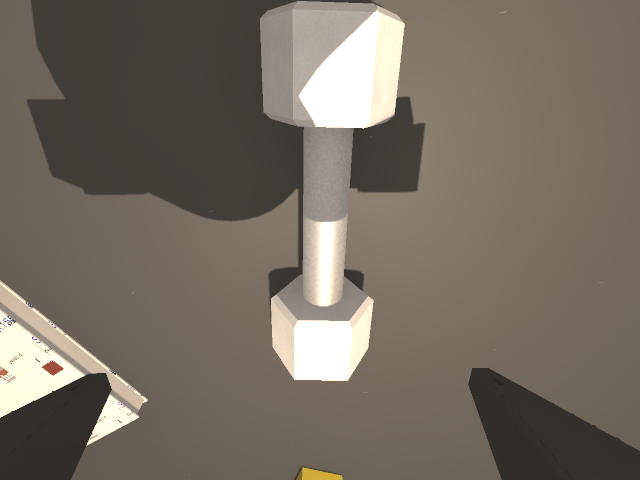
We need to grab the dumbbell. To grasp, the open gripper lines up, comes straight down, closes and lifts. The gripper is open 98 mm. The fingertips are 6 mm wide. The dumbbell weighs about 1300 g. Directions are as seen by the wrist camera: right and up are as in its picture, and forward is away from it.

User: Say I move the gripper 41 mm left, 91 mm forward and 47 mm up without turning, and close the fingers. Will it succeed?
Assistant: No.
